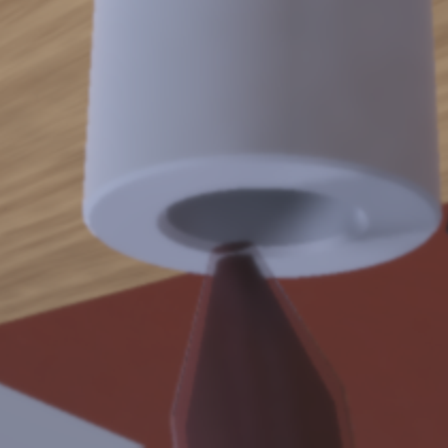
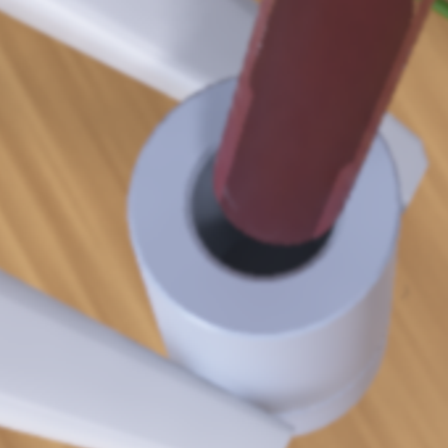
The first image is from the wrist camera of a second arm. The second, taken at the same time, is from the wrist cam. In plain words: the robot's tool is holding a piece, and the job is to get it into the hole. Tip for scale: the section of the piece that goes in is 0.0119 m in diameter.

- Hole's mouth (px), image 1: [262, 224]
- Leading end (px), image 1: [232, 247]
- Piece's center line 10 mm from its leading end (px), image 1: [256, 392]
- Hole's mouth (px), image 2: [265, 201]
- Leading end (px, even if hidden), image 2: [265, 223]
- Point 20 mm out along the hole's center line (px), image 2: [258, 137]
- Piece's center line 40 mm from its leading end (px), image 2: [335, 28]
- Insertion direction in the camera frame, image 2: [-0.05, 0.43, 0.90]
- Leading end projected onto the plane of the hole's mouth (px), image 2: [266, 227]
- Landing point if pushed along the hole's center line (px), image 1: [232, 230]
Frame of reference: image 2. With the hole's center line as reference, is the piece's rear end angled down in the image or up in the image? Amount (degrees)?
Up, 7°
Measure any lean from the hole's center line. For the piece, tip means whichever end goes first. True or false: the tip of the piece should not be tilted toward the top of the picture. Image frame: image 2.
False
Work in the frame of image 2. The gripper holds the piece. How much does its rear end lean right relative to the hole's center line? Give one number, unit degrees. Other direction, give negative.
9
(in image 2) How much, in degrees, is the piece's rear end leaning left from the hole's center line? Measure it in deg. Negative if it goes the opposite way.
-9
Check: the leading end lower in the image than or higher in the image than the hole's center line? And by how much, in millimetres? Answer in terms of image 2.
Lower, 2 mm
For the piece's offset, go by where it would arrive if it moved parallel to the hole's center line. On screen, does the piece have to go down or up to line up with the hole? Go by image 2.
Up
